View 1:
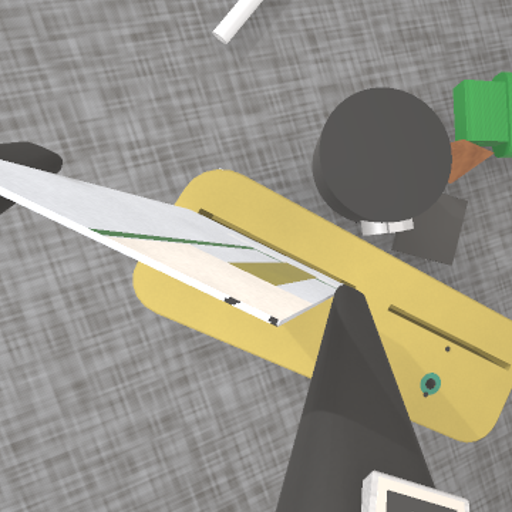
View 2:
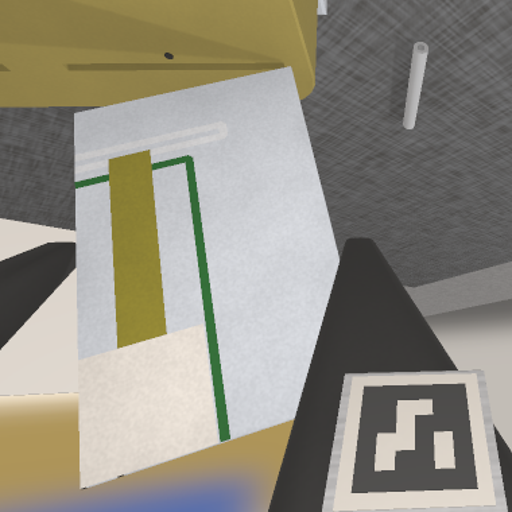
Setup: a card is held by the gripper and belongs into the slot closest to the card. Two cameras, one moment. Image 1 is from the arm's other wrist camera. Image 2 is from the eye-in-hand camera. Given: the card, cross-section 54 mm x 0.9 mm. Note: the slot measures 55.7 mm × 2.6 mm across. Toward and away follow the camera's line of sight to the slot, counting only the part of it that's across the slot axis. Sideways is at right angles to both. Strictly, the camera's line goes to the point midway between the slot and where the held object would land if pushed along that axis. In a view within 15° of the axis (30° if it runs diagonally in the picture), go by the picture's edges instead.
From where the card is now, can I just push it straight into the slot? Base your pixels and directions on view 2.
No. Swing the card's tail end 11 degrees left and 10 degrees to the far side, pivoting on its leading end. Move the card 3 mm left and 2 mm to the far side. Then guide it straight in.

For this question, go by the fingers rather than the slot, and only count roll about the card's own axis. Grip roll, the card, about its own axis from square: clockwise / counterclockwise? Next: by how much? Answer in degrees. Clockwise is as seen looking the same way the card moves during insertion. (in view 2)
0 degrees

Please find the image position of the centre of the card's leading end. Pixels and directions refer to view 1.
(269, 249)

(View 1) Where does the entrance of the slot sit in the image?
(280, 252)

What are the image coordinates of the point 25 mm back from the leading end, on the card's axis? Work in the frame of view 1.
(243, 246)

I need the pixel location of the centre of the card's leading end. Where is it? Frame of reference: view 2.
(186, 89)

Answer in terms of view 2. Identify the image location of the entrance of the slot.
(177, 66)

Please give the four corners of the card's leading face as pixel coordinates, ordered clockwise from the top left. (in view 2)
(79, 111), (285, 66), (286, 69), (82, 113)

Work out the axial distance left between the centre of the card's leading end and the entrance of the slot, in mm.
8 mm

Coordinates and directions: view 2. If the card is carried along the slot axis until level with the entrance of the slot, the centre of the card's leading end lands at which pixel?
(190, 65)

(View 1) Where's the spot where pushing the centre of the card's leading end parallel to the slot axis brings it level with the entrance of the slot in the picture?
(270, 248)

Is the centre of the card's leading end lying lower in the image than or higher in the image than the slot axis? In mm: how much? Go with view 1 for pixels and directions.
higher, 1 mm

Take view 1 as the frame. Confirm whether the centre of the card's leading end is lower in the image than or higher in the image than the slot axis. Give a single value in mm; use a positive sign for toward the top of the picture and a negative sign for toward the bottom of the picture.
1
